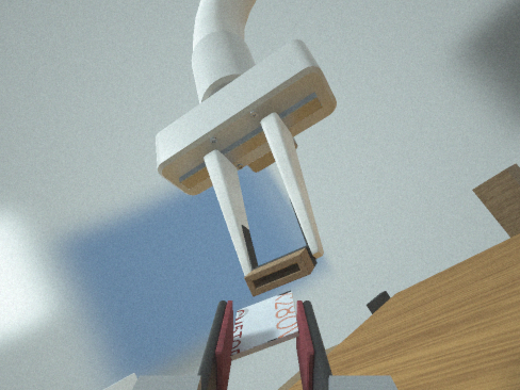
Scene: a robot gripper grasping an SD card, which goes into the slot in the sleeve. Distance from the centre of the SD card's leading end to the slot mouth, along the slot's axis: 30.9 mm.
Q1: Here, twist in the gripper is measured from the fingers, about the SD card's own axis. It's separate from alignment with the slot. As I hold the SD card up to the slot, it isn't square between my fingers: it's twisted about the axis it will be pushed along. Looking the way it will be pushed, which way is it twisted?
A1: Counterclockwise
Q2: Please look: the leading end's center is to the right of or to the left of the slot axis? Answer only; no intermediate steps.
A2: Right
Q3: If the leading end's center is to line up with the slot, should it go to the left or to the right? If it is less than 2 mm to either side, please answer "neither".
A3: Left
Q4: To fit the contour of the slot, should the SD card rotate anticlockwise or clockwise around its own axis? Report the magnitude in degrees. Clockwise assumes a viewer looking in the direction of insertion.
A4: Anticlockwise, 4.9°
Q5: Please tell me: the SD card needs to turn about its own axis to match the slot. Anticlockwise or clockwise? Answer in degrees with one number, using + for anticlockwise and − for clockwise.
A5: +4.9
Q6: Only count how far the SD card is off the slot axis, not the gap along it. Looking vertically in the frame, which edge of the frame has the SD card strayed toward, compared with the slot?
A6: The bottom edge
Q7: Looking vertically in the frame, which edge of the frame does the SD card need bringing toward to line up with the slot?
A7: The top edge
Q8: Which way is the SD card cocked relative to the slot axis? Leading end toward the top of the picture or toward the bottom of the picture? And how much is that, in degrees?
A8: Up, 4.5°
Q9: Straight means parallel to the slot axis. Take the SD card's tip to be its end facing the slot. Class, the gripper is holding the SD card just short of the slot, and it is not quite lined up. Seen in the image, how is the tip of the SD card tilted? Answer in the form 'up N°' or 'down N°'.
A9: up 4.5°
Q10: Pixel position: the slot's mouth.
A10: (275, 276)
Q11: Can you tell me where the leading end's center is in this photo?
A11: (264, 302)
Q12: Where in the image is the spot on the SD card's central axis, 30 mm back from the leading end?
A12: (264, 342)
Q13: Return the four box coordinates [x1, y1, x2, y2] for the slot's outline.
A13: [252, 263, 300, 288]
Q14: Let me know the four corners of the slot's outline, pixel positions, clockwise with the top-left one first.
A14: (252, 281), (297, 263), (300, 270), (255, 288)
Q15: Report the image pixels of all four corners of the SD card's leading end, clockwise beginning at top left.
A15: (237, 310), (291, 289), (292, 294), (239, 314)
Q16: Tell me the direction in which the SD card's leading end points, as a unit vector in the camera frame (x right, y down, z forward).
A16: [0.00, -0.20, 0.98]
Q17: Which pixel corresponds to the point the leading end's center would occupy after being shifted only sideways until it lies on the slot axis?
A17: (256, 297)
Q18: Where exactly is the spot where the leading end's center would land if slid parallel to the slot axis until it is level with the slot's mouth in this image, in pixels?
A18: (283, 280)
